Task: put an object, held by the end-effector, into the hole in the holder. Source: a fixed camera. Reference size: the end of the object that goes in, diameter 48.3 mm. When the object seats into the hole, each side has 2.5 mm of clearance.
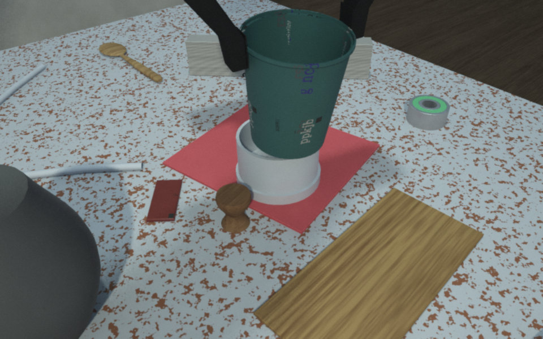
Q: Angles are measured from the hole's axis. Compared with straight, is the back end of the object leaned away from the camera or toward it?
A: Toward the camera
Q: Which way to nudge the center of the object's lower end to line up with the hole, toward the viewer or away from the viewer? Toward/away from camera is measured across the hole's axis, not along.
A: Away
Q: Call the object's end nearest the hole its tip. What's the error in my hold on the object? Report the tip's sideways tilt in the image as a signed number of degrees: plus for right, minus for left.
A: -4°
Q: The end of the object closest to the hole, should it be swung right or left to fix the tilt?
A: It should be swung right.
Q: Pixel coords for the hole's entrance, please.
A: (277, 134)
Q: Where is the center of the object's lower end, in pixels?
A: (287, 134)
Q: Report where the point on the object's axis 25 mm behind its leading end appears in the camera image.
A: (290, 102)
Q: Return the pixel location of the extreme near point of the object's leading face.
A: (287, 159)
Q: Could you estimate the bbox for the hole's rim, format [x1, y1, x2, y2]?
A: [239, 114, 316, 158]
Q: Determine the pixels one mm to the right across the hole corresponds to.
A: 1.5
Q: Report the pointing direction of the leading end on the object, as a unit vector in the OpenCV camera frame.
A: [-0.05, 0.72, 0.69]
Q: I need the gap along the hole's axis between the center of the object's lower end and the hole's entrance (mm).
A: 8
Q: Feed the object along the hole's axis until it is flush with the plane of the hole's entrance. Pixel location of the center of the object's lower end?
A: (287, 144)
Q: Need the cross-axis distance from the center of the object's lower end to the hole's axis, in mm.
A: 13
